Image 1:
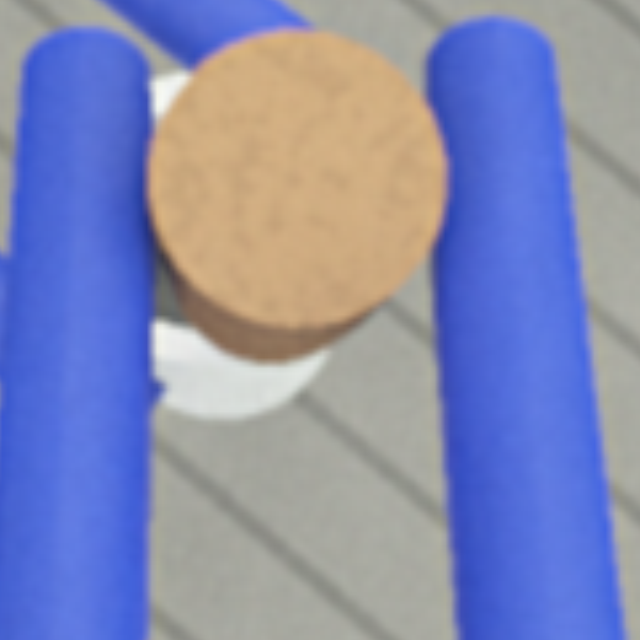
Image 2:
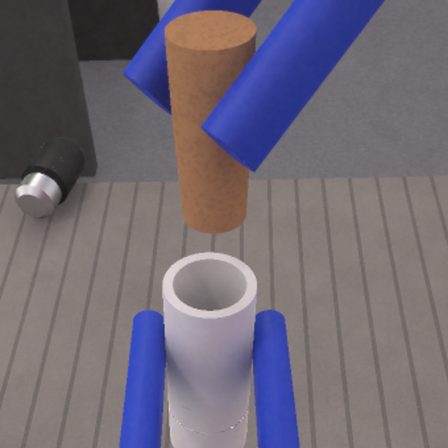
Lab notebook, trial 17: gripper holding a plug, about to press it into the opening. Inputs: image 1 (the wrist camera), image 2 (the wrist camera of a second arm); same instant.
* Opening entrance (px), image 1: (202, 217)
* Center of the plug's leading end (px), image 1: (270, 265)
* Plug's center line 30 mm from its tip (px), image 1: (296, 181)
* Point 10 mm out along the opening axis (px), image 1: (196, 191)
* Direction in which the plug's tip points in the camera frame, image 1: [-0.02, 0.18, 0.98]
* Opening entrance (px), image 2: (209, 284)
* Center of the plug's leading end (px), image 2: (214, 214)
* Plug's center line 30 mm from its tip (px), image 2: (210, 37)
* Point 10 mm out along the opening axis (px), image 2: (210, 239)
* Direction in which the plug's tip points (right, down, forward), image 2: [0.03, 0.72, 0.70]
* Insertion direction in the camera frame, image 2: [0.00, 0.69, 0.72]
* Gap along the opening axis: 11 mm
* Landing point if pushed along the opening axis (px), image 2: (213, 262)
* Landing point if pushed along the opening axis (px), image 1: (272, 287)
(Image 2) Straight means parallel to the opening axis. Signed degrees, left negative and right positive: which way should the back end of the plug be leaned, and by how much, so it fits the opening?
+1.7°
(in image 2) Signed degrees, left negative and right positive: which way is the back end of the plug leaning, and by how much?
-1.7°
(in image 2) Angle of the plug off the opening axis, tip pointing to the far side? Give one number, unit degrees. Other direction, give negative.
-2.0
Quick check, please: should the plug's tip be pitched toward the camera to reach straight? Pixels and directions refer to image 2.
No
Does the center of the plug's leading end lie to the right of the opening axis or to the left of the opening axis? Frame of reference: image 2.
Right
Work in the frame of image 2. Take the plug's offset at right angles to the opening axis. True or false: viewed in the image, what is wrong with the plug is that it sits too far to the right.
True
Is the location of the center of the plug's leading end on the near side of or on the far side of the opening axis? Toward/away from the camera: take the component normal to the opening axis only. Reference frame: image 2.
Far side
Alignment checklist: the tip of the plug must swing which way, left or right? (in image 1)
right
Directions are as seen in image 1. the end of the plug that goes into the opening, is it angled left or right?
left
